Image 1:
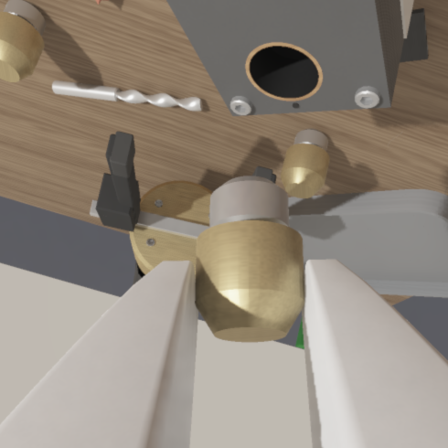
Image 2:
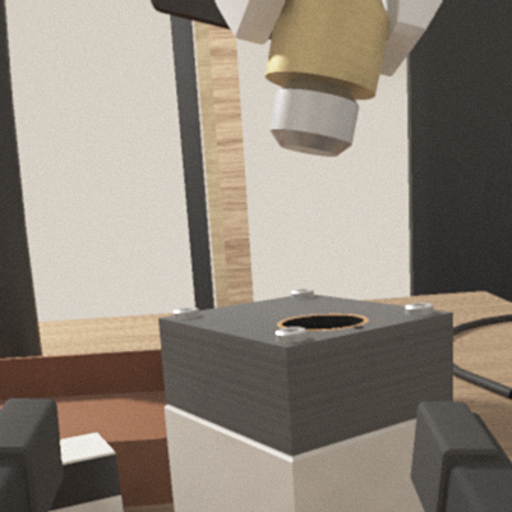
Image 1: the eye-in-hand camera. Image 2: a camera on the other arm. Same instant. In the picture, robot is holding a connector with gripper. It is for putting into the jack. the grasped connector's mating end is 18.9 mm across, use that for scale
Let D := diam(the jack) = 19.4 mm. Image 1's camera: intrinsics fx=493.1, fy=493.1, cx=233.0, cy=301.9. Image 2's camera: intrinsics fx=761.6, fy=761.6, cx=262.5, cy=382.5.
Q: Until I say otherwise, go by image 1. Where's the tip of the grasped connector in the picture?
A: (249, 189)
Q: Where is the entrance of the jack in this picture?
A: (283, 73)
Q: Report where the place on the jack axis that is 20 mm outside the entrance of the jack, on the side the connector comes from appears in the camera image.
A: (266, 135)
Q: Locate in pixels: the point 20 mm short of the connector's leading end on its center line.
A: (249, 267)
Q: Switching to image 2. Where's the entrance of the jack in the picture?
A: (322, 322)
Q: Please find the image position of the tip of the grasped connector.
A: (308, 151)
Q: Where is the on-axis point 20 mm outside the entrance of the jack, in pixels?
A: (318, 235)
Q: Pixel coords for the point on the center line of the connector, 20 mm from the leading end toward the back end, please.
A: (325, 58)
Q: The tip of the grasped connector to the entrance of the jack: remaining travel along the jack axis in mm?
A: 38.6 mm
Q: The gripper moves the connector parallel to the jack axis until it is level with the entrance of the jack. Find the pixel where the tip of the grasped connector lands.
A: (316, 319)
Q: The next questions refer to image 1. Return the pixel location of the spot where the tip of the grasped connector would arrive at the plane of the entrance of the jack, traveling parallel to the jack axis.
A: (283, 62)
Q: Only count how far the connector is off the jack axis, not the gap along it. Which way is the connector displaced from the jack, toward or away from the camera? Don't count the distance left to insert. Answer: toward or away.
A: toward
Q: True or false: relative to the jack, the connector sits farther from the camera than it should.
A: False
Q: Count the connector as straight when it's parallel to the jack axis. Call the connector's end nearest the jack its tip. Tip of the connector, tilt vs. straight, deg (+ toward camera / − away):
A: -2°
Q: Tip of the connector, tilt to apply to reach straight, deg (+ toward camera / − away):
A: 2°
